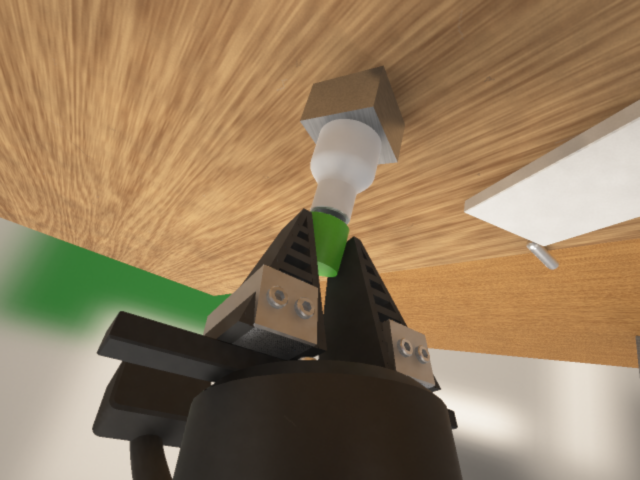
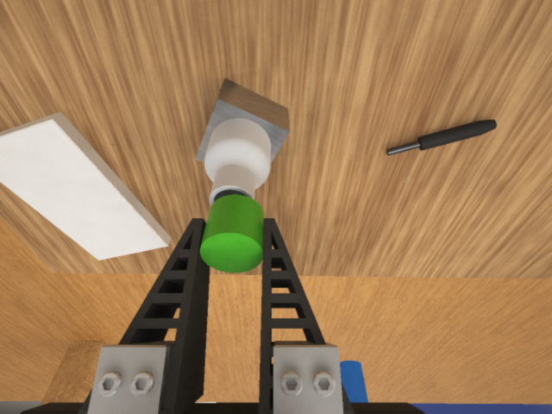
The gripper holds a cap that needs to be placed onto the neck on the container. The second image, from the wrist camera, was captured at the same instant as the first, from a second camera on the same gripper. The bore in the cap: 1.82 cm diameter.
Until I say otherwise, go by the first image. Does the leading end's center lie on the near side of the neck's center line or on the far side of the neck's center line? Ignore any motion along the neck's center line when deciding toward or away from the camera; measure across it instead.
near side

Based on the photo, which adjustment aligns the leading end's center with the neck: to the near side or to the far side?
far side

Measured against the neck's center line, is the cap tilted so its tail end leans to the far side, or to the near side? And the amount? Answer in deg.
far side, 2°

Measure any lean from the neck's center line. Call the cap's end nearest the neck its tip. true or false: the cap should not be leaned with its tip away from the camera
false

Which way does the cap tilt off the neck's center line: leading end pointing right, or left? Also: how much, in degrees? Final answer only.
right, 2°

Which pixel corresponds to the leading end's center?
(324, 223)

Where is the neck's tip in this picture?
(329, 217)

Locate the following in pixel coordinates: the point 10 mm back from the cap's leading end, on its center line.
(317, 246)

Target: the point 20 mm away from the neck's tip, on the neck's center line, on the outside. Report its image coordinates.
(317, 261)

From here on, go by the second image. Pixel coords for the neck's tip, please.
(231, 203)

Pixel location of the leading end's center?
(237, 215)

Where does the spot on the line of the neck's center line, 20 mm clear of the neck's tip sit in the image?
(225, 244)

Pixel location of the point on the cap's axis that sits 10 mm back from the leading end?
(234, 234)

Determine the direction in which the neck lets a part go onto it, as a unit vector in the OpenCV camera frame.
[0.00, -0.70, 0.71]

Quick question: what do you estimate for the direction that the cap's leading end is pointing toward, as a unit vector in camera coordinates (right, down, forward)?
[-0.01, -0.66, 0.75]

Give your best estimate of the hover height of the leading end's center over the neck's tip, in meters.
0.005 m

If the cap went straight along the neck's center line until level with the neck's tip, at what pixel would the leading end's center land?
(238, 206)

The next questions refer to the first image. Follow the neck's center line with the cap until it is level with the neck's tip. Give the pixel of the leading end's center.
(327, 213)
